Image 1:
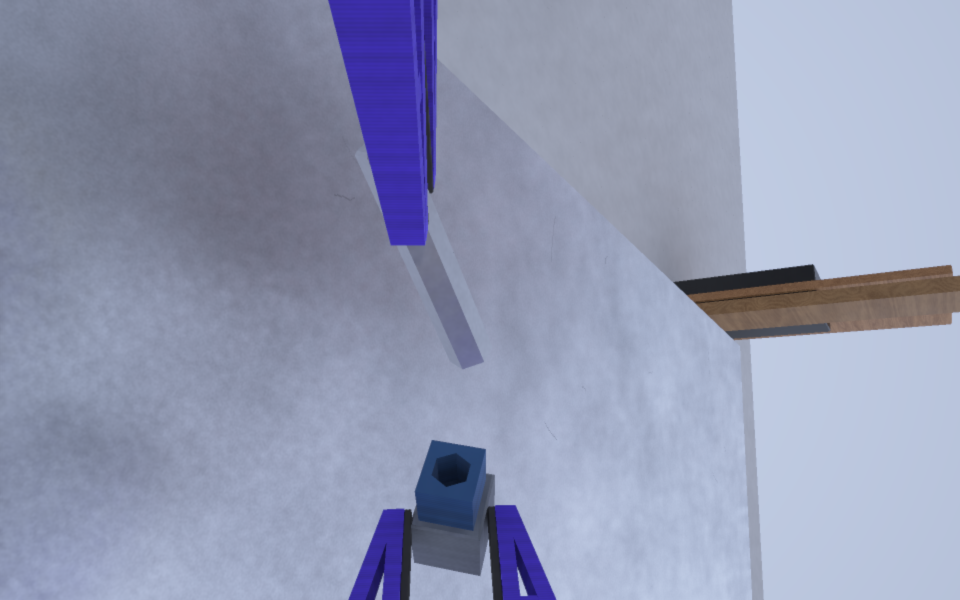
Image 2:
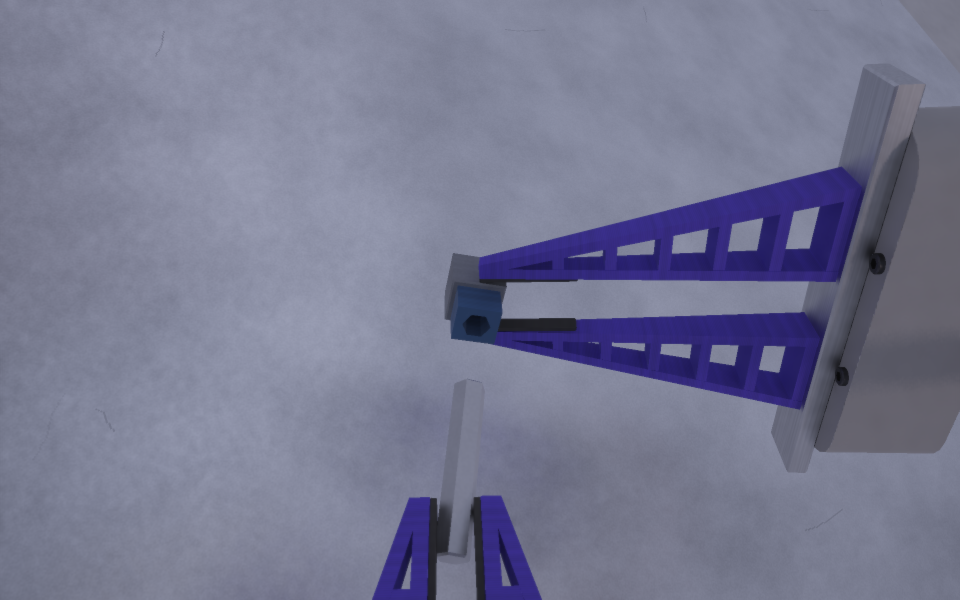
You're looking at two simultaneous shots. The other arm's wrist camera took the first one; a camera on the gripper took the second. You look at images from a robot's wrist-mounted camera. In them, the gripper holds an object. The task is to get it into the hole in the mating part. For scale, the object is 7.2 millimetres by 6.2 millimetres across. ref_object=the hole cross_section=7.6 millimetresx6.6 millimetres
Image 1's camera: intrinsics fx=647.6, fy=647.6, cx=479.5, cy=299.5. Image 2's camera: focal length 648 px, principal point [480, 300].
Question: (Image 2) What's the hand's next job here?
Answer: Swing the object's tail end 7 deg to the right and 18 deg toward the viewer, pivoting on its tip. Twist it 9 deg anticlockwise, as seen from its tail end. Shift the object 2 mm to the right and 4 mm away from the viewer. Then slide it straight in.
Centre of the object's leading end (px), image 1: [472, 356]
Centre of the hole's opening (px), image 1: [451, 469]
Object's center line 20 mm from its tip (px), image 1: [426, 252]
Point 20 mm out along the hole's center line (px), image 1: [446, 398]
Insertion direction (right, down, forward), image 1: [0.01, 0.76, 0.65]
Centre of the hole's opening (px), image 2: [476, 325]
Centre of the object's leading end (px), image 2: [469, 385]
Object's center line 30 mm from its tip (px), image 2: [455, 521]
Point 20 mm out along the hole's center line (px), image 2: [479, 377]
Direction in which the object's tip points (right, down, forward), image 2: [0.08, -0.80, 0.60]
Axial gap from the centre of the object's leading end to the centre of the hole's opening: 27 mm
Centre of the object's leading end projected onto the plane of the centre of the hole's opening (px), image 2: [467, 312]
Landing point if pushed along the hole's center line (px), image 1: [474, 459]
